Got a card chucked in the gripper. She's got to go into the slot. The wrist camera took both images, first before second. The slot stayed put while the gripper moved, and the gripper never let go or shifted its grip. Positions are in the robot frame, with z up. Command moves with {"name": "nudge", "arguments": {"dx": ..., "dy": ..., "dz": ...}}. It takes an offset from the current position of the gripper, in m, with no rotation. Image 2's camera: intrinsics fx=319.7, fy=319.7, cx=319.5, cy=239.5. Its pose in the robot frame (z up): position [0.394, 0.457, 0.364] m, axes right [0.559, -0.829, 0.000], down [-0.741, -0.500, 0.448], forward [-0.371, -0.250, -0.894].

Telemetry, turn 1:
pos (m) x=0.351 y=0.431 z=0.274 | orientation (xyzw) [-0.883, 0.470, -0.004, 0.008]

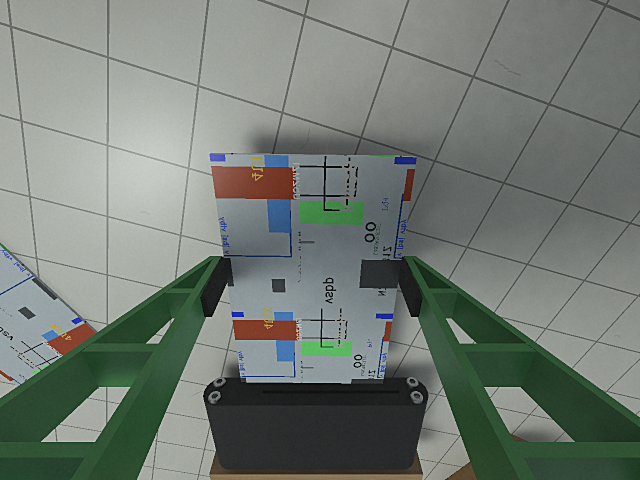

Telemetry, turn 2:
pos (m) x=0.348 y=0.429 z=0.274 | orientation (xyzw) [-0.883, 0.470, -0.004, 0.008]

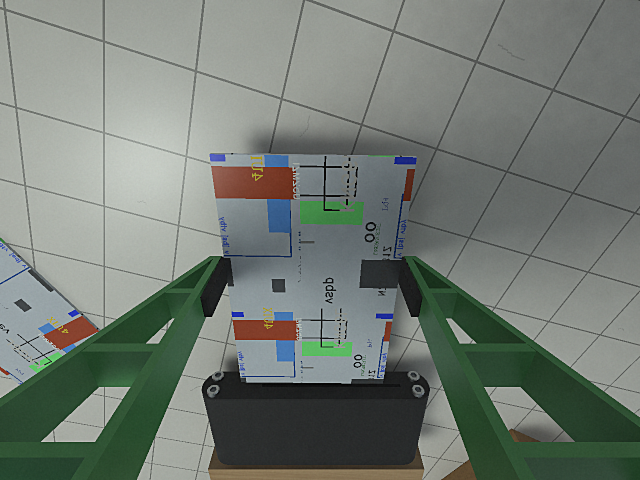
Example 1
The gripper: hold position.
{"name": "nudge", "arguments": {"dx": 0.000, "dy": 0.000, "dz": 0.000}}

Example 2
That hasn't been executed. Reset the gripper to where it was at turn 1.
{"name": "nudge", "arguments": {"dx": 0.003, "dy": 0.002, "dz": 0.000}}

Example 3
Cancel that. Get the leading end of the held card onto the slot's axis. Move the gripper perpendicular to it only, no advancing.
{"name": "nudge", "arguments": {"dx": 0.004, "dy": -0.006, "dz": -0.002}}
